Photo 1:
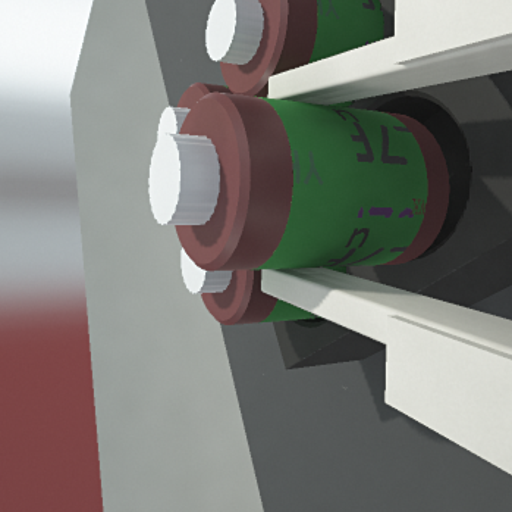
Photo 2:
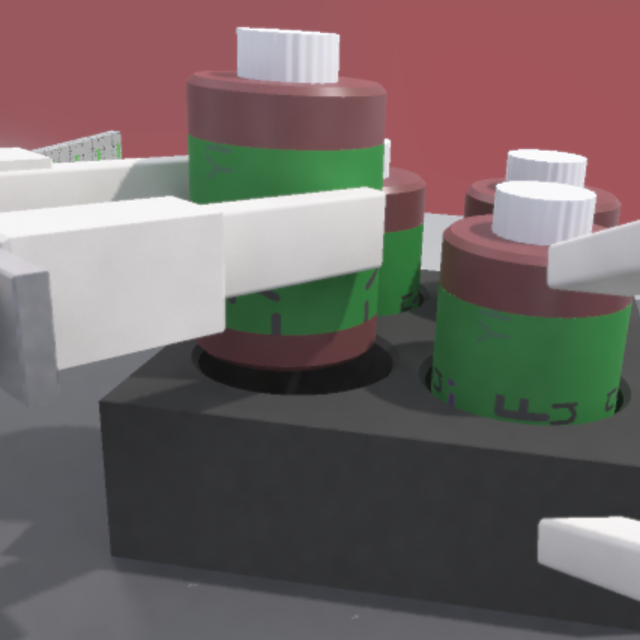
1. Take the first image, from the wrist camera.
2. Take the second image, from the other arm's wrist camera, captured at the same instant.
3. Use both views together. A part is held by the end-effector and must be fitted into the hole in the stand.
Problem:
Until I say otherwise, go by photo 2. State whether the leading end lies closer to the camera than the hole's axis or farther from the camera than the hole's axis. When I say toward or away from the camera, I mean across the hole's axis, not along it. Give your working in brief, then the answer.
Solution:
Photo 2: leading end at (286, 339), hole at (297, 353)
Photo 1: leading end at (389, 188), hole at (395, 174)
Let g be the gap along the axis, d the offset away from photo 2's camera, and s the offset to the right in photo 2
s ≈ -3.3 mm
In photo 2 it looks 4.2 mm out along the axis: 0.93 g + 0.36 d = 4.2
In photo 1 it looks 5.1 mm across the axis (down is positive): 0.79 d - 0.61 s = 5.1
Solving: g = 3.0 mm, d = 3.9 mm
=> farther
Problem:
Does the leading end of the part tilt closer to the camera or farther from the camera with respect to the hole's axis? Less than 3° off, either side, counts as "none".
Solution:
none
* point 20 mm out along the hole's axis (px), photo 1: (353, 172)
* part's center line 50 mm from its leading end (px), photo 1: (272, 183)
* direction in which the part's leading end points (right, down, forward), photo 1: [0.92, 0.06, 0.40]
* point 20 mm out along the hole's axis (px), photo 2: (298, 290)
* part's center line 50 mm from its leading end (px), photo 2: (287, 174)
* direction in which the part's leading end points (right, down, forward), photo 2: [-0.06, 0.93, 0.37]
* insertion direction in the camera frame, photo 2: [-0.06, 0.93, 0.37]
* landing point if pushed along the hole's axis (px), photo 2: (286, 348)
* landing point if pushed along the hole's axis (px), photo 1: (395, 188)
